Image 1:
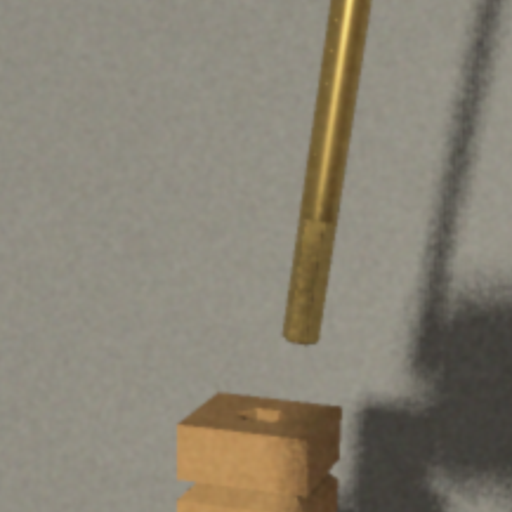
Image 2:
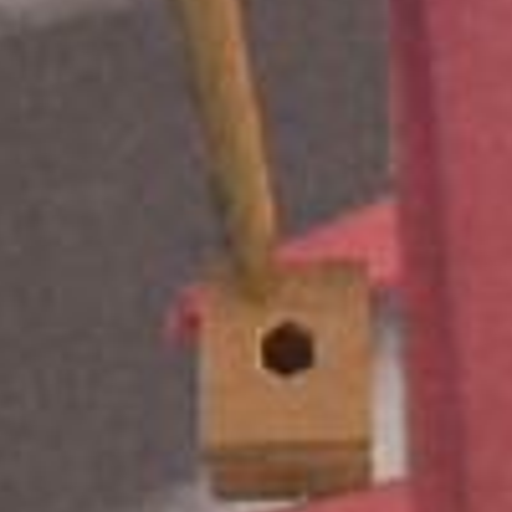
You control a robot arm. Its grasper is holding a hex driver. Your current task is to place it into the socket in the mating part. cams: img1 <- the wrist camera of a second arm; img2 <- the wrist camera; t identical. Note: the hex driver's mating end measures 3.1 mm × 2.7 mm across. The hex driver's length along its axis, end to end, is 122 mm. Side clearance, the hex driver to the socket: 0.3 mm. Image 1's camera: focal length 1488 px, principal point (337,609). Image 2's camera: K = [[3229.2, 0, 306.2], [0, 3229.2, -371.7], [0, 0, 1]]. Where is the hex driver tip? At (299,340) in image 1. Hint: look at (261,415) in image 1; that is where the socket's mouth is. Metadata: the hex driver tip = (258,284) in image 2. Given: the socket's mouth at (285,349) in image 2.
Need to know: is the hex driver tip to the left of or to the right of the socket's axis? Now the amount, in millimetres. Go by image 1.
Right, 3.0 mm
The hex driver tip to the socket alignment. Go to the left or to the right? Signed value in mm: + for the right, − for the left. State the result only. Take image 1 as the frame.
-3.0
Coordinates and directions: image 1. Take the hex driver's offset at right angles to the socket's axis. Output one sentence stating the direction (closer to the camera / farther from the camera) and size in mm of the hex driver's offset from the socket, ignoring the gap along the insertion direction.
The hex driver is 0.7 mm farther from the camera.
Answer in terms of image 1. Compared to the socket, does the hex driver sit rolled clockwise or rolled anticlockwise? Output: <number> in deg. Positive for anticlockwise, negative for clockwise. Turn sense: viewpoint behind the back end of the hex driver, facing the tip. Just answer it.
+6
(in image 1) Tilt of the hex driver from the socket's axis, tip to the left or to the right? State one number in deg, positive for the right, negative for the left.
-6
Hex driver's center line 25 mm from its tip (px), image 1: (348,20)
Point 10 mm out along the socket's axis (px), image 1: (265,296)
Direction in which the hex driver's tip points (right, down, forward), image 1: [-0.16, 0.91, 0.39]
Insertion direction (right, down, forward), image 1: [-0.05, 0.91, 0.40]
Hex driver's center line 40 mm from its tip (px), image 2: (207,22)
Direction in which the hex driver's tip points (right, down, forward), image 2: [0.05, 0.50, 0.86]
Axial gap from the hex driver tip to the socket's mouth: 6.3 mm
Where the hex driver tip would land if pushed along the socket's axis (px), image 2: (261,307)
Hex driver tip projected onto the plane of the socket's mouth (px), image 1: (297,414)
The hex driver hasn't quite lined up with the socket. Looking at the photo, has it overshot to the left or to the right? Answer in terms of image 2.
It has overshot to the left.
